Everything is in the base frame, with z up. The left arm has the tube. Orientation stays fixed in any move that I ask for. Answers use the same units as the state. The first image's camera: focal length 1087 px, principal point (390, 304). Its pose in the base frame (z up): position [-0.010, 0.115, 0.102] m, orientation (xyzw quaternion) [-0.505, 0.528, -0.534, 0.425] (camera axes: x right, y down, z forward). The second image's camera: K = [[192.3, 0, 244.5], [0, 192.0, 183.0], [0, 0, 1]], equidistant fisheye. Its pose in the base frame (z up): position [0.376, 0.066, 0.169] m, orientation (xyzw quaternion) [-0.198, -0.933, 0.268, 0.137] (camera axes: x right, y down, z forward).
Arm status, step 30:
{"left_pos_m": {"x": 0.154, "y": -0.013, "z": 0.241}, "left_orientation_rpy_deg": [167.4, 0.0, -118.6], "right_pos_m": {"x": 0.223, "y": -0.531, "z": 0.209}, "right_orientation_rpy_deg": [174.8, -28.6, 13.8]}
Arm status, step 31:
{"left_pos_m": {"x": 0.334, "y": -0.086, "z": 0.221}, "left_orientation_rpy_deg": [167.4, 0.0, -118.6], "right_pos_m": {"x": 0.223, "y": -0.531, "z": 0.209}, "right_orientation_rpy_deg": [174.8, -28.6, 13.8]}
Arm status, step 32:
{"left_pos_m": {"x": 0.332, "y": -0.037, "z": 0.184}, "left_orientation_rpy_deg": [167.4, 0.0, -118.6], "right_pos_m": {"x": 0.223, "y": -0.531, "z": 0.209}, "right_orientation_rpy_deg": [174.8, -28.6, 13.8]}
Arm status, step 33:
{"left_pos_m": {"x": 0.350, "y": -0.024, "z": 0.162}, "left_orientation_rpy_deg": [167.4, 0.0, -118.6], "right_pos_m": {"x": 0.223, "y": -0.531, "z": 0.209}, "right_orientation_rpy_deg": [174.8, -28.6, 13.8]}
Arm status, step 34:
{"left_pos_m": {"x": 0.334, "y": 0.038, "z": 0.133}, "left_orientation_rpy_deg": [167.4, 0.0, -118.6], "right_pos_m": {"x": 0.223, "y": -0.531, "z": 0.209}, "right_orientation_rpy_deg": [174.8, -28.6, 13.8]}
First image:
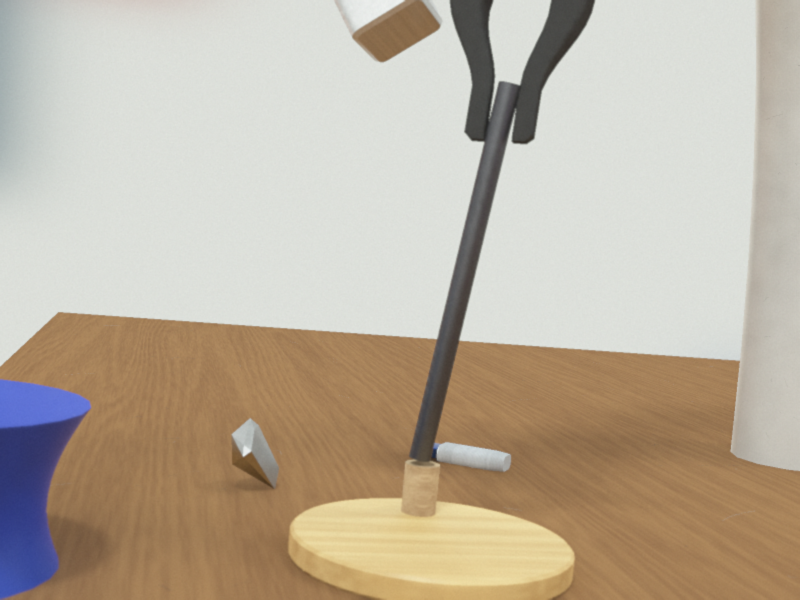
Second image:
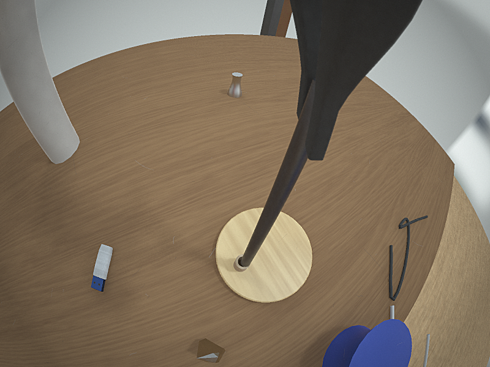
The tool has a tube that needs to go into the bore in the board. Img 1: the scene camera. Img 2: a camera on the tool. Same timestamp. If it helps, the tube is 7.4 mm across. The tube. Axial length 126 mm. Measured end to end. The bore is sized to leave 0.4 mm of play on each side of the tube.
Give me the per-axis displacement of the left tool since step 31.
{"x": 0.000, "y": 0.124, "z": -0.088}

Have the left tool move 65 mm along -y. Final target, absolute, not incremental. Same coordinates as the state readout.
{"x": 0.334, "y": -0.027, "z": 0.133}
